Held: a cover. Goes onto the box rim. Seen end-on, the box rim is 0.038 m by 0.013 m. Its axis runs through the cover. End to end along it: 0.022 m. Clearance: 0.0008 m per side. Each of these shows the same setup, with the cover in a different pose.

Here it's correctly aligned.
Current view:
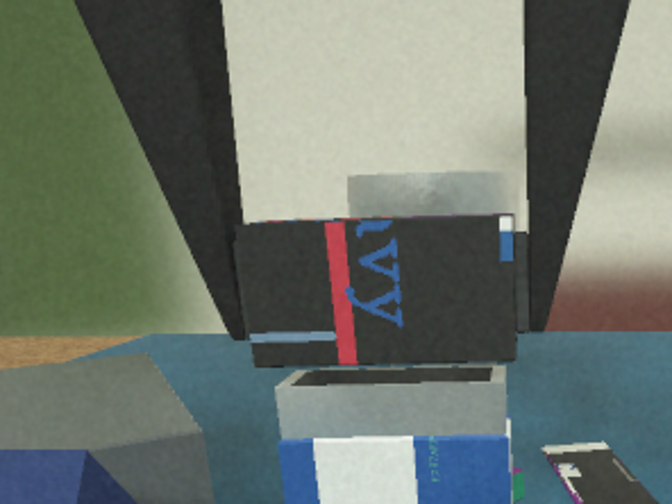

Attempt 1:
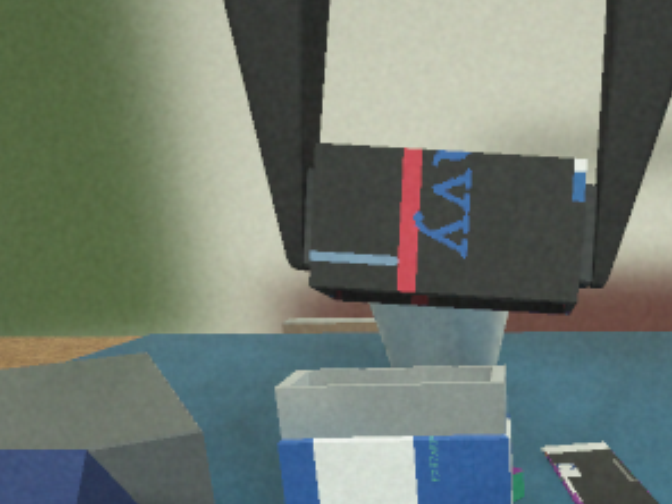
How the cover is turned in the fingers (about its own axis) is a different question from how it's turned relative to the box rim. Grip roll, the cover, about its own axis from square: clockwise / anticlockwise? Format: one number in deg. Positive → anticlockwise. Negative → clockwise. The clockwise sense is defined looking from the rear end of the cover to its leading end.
0
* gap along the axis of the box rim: 12 mm

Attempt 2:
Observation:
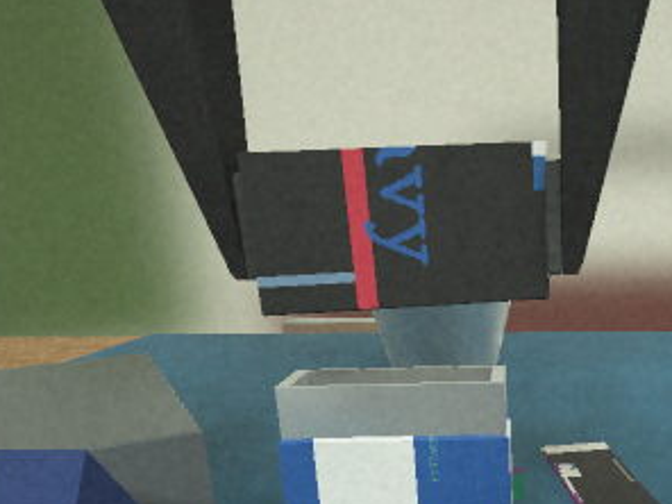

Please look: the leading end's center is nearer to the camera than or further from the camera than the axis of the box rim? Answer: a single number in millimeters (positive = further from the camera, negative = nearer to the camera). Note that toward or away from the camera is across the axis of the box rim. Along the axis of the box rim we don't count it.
-8

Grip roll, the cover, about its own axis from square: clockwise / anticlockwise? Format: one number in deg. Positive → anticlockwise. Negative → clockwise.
15
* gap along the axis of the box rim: 14 mm

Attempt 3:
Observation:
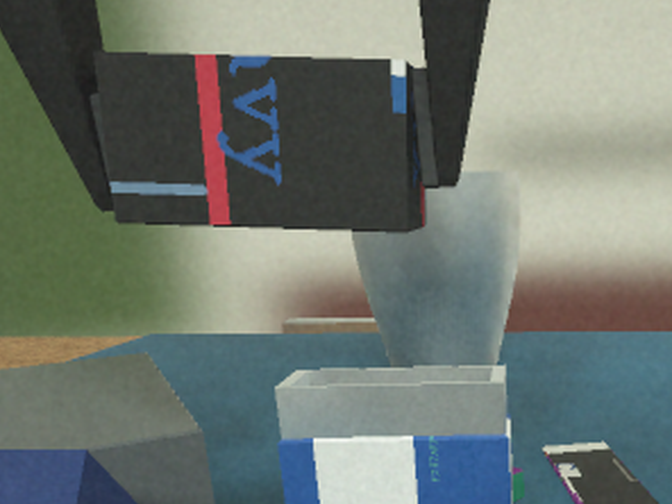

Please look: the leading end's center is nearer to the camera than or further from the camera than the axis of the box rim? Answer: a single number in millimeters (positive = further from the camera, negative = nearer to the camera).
-4

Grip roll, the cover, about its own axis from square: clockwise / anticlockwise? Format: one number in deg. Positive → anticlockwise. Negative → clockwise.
0
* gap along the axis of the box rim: 26 mm

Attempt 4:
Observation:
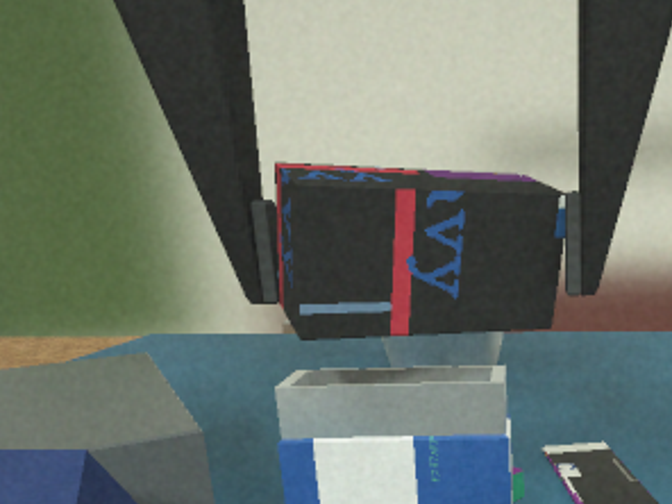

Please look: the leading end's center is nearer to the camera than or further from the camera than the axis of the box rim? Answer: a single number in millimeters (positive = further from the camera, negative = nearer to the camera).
-1

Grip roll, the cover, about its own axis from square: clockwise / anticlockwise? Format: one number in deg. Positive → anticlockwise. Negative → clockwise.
25
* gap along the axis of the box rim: 10 mm

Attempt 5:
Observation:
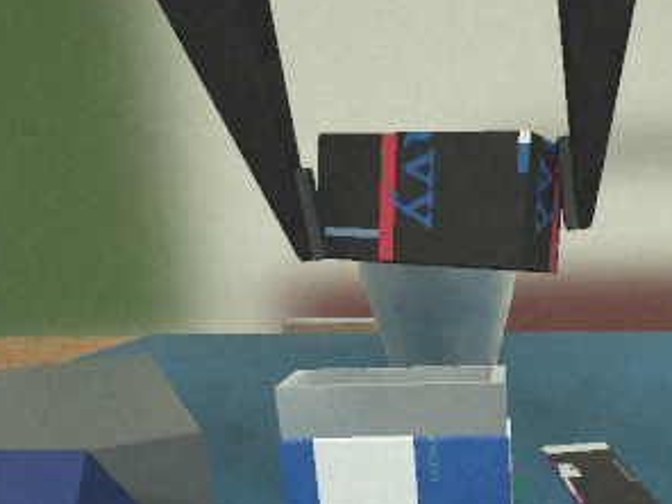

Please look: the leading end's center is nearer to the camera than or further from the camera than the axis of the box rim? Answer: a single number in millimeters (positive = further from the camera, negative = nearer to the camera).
18

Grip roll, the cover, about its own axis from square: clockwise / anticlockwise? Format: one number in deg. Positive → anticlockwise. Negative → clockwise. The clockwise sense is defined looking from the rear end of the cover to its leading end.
-22
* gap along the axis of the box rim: 17 mm

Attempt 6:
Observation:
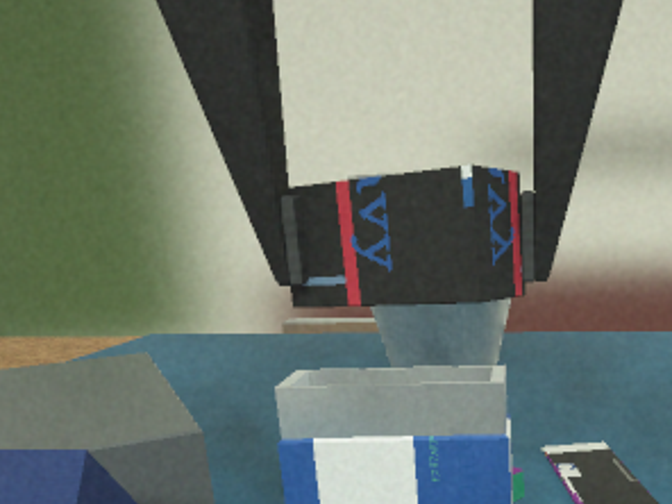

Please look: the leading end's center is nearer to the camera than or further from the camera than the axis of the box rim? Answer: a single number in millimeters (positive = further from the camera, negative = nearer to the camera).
19

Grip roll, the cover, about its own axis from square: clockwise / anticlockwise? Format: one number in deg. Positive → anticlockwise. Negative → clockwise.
-27
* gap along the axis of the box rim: 10 mm

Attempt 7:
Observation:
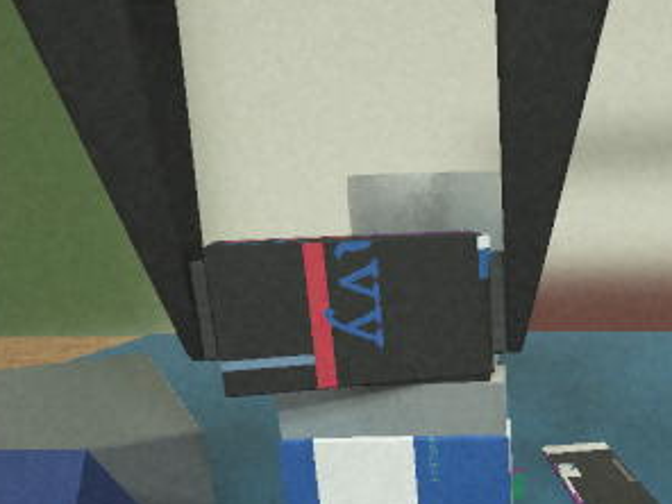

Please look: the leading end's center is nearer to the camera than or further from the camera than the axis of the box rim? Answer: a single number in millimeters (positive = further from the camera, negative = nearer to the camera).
-2

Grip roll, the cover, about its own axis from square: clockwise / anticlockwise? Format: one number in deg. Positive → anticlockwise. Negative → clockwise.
16
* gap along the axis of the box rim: 1 mm
